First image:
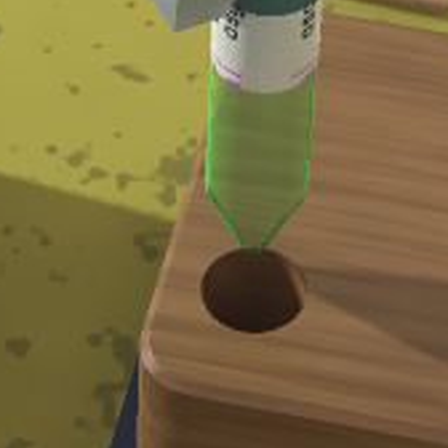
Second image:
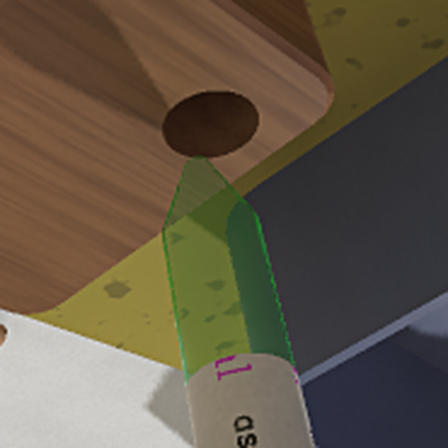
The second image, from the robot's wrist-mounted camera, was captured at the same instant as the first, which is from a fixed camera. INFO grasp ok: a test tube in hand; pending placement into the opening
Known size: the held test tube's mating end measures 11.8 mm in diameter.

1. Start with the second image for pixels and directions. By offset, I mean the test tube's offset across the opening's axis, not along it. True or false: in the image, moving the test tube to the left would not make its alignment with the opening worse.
False
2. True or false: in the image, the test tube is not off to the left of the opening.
False
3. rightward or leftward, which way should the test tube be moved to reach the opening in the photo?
rightward
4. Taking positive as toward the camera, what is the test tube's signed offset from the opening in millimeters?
-3.2 mm
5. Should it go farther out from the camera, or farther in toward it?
Farther in toward the camera, 3.2 mm.
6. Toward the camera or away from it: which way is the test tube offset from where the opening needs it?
Away
